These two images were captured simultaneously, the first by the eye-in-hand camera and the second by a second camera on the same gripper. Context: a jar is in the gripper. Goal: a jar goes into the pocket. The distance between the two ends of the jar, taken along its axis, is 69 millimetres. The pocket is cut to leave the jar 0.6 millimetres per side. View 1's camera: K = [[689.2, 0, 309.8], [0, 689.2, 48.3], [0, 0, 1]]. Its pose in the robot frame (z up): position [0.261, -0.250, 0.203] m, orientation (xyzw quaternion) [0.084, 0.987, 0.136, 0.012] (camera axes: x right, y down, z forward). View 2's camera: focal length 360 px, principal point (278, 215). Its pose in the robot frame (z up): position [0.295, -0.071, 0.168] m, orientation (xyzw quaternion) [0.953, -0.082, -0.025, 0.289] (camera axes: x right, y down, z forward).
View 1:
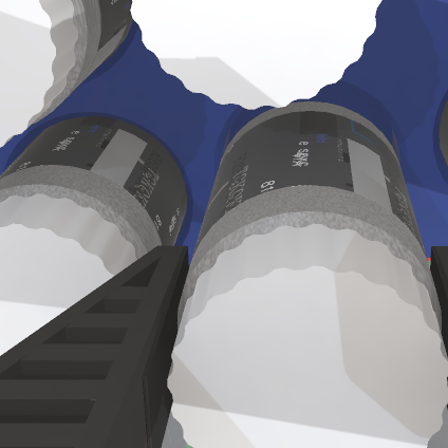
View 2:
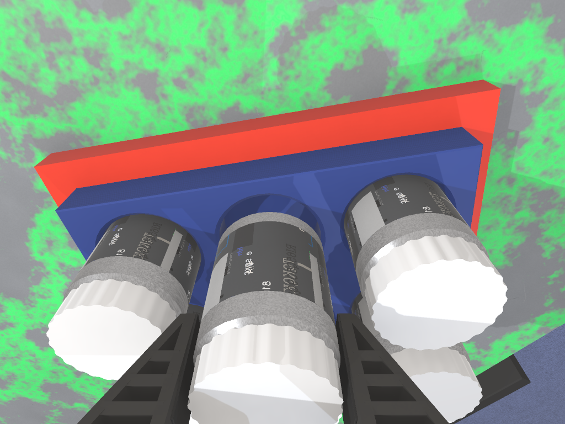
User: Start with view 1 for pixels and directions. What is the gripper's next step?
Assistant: It's lined up and straight, so guide it straight in.
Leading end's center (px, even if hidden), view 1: (309, 185)
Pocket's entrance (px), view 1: (311, 168)
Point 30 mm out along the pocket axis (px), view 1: (311, 227)
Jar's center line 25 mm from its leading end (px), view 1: (309, 238)
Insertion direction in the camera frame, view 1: [0.00, -0.27, 0.96]
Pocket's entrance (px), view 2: (270, 241)
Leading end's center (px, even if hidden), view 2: (270, 253)
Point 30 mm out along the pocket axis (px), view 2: (268, 288)
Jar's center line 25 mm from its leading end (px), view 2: (269, 294)
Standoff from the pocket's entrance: 9.0 mm
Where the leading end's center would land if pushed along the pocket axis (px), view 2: (270, 240)
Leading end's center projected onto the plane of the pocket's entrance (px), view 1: (309, 169)
